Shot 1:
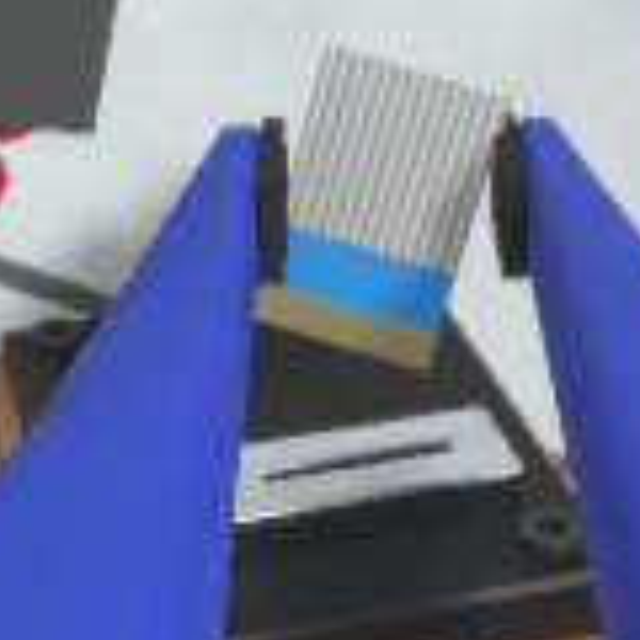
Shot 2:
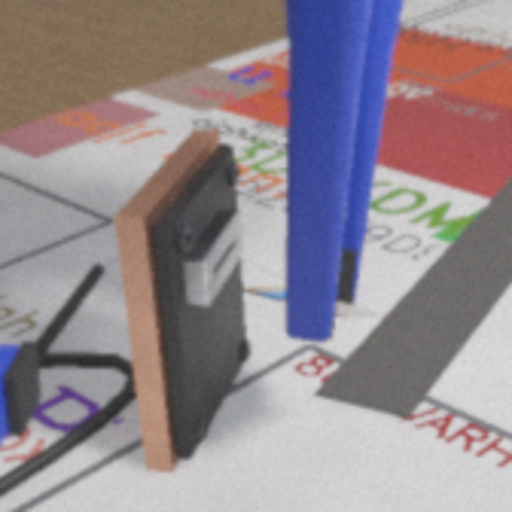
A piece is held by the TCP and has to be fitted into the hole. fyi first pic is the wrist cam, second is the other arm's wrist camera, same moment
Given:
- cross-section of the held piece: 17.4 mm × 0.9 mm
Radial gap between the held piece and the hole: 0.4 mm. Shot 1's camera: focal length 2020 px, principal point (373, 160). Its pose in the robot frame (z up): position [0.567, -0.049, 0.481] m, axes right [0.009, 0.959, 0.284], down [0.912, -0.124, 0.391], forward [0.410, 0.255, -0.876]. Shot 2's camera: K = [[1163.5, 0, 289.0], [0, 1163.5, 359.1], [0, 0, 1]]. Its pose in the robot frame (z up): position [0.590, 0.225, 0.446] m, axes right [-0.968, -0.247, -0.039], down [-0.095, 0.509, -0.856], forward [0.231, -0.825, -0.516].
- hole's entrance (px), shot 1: (359, 460)
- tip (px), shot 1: (338, 342)
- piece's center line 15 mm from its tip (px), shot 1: (381, 198)
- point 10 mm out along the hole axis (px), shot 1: (357, 366)
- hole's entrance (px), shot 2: (225, 256)
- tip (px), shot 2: (261, 288)
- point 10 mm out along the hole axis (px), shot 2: (266, 259)
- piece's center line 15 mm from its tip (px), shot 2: (316, 303)
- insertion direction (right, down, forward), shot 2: [-0.97, -0.10, 0.23]
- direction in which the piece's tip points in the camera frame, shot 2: [-0.85, -0.25, 0.46]
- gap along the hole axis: 8 mm
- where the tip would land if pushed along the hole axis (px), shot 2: (227, 285)
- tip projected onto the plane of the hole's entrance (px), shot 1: (340, 419)
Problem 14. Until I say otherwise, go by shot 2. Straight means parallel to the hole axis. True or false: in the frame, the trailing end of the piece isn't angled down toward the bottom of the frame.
False
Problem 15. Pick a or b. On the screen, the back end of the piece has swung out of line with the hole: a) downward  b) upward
a
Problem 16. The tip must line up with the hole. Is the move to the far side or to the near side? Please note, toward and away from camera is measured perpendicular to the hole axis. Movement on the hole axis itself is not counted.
near side
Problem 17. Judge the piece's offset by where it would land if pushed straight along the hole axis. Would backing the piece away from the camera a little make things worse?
Yes
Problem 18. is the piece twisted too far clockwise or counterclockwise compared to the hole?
clockwise
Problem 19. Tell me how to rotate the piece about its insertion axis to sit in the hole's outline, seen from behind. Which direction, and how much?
Counterclockwise, 24 degrees
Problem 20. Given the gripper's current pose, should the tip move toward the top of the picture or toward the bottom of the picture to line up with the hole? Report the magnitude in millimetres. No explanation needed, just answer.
7 mm up
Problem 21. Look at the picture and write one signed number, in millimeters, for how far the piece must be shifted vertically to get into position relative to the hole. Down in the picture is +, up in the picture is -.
-7 mm
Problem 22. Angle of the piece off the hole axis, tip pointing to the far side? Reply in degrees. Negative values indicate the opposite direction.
15
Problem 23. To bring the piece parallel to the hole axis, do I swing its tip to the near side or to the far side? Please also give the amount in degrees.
15 deg to the near side
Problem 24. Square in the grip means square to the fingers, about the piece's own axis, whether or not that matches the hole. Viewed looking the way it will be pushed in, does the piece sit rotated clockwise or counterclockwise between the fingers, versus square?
clockwise
